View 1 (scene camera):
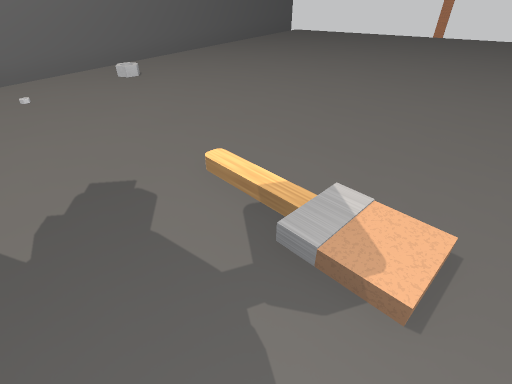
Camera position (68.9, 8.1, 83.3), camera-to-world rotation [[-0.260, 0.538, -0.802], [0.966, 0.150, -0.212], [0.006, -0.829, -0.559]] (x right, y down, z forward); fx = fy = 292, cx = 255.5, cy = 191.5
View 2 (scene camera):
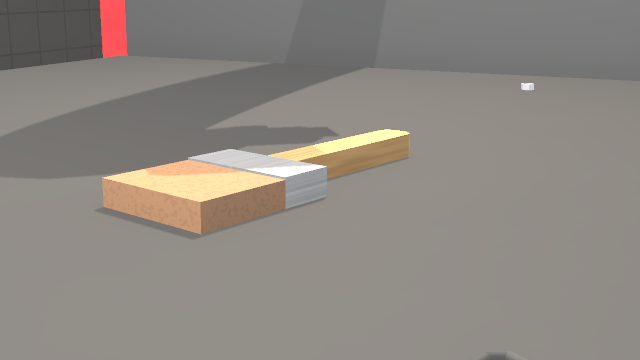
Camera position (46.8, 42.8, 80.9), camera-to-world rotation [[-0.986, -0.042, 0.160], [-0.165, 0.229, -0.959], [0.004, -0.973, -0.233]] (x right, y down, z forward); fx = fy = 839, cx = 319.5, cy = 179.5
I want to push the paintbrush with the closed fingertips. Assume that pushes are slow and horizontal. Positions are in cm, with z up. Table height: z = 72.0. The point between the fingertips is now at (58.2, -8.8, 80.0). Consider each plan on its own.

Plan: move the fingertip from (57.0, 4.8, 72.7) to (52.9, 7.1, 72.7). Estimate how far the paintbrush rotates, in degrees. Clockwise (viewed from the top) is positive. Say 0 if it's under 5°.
22

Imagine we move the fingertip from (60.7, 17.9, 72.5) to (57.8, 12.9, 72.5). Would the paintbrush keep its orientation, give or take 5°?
Yes

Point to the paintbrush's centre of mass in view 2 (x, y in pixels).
(266, 174)

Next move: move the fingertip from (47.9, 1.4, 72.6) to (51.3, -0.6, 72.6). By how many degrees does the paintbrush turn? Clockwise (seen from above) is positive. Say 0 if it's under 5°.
-15

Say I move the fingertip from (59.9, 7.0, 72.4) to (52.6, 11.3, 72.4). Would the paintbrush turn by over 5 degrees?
Yes.

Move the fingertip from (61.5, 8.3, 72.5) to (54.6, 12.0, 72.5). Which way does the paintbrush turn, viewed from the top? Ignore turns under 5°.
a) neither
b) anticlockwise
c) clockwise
b

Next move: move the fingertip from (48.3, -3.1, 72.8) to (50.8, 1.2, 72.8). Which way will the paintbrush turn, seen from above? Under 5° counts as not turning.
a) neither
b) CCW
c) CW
a

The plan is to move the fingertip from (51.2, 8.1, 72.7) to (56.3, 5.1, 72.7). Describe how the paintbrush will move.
It slides, and turns counterclockwise by about 30° (seen from above).

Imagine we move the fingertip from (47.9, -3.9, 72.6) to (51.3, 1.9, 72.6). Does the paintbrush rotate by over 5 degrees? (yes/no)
no
